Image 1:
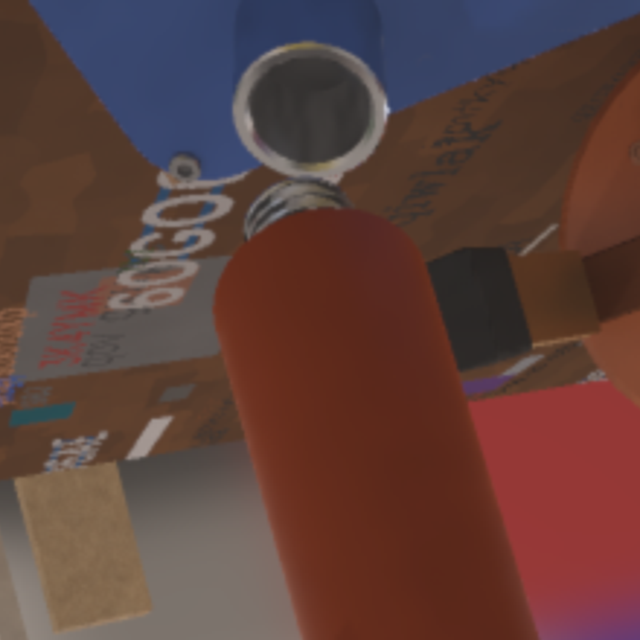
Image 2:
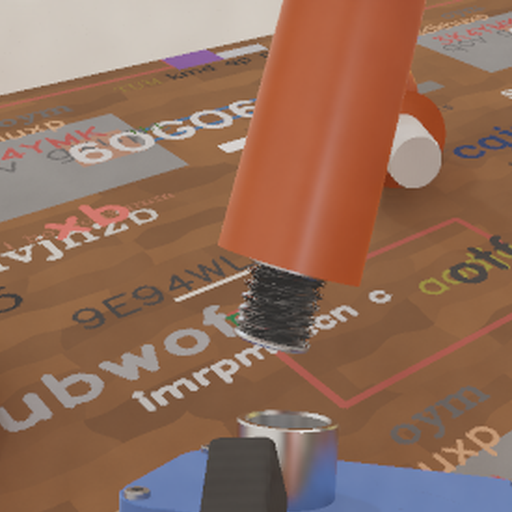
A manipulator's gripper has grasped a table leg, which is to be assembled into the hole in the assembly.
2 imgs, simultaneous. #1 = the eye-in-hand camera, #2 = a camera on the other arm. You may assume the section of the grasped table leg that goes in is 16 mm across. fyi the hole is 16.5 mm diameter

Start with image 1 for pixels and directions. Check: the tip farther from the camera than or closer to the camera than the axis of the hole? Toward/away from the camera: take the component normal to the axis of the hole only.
Farther

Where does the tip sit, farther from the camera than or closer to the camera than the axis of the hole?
Farther
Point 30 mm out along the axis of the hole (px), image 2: x=296, y=272
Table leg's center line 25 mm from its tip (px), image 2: x=301, y=219
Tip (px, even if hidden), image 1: x=299, y=225

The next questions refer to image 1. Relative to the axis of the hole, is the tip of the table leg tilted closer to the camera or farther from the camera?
Farther

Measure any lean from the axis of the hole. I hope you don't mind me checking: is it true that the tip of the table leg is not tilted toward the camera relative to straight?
Yes
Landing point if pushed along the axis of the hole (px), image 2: x=267, y=420
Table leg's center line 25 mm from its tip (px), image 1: x=336, y=353
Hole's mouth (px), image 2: x=288, y=419
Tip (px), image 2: x=271, y=342

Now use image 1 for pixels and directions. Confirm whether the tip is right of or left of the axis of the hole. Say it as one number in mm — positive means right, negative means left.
-1.8
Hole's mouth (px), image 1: x=310, y=116
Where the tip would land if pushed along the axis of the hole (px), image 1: x=298, y=143
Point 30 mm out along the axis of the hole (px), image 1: x=314, y=279

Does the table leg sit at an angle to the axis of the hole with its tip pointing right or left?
Left
